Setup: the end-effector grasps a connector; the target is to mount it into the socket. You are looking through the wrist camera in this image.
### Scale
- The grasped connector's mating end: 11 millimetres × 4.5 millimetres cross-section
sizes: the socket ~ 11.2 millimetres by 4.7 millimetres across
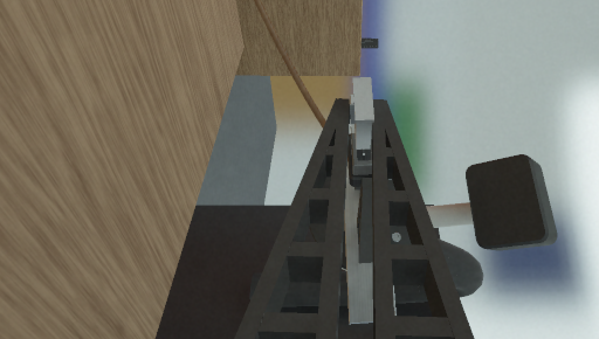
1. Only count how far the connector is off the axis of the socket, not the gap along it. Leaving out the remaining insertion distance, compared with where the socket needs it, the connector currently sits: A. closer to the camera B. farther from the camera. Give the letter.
B
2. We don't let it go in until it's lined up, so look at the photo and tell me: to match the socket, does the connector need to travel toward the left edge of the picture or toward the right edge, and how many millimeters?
Toward the right edge, 0.6 mm
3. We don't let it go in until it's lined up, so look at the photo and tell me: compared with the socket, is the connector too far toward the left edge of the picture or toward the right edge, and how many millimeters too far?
Toward the left edge, 0.6 mm
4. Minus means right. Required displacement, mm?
-0.6 mm
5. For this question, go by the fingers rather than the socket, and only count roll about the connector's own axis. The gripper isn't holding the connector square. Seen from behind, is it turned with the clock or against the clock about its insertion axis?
It's turned against the clock.
